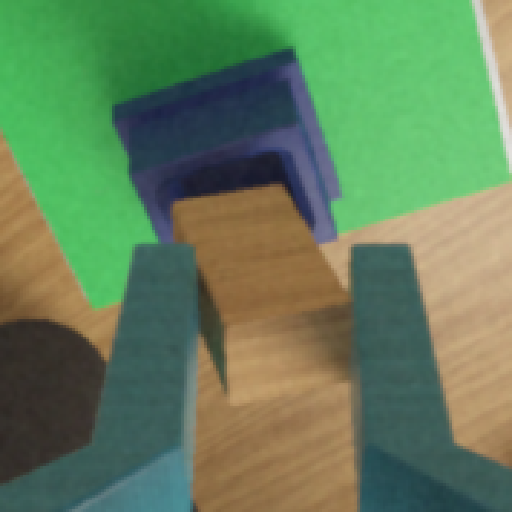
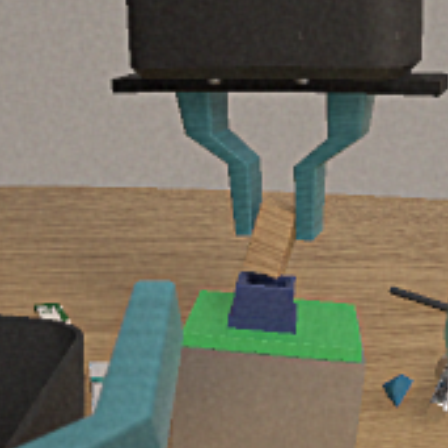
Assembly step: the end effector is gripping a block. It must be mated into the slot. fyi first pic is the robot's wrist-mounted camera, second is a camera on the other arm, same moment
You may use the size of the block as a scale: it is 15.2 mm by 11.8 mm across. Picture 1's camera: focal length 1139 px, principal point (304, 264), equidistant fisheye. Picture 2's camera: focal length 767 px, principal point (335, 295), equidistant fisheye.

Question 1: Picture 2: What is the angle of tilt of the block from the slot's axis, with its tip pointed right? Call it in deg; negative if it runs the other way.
-12
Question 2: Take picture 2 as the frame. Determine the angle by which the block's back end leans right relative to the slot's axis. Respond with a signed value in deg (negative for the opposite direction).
12
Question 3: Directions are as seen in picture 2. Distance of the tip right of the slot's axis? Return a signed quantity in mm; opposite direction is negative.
-1.3
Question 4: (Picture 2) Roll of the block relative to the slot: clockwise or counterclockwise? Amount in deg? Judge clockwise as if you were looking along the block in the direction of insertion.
17 deg clockwise
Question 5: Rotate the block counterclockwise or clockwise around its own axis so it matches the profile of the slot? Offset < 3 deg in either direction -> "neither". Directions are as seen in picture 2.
counterclockwise
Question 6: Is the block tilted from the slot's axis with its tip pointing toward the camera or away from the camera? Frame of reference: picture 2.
away
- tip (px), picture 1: (229, 231)
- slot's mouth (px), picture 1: (236, 209)
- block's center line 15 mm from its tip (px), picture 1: (261, 295)
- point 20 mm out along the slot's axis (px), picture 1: (247, 301)
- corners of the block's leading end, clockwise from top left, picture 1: (170, 202), (283, 183), (284, 257), (176, 277)
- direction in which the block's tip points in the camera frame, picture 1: [-0.31, -0.54, 0.78]
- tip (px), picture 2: (264, 268)
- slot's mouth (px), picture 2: (266, 279)
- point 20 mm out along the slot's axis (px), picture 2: (270, 231)
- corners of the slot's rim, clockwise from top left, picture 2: (248, 273), (286, 277), (285, 286), (245, 282)
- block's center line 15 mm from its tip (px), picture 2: (274, 234)
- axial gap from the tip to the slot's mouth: 4.5 mm
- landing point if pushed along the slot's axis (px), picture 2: (263, 279)
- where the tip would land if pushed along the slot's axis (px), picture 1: (227, 212)
